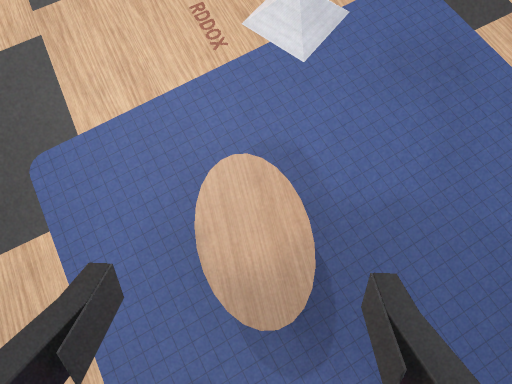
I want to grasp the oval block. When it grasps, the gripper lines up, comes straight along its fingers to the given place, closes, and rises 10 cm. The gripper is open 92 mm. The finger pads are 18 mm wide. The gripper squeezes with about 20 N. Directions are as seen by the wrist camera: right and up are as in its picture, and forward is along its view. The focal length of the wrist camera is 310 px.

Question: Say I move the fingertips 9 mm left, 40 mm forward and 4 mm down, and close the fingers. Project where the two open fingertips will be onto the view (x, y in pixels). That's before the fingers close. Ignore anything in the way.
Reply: (135, 266) and (318, 272)

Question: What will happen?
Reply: It's held firmly, and lifts cleanly.
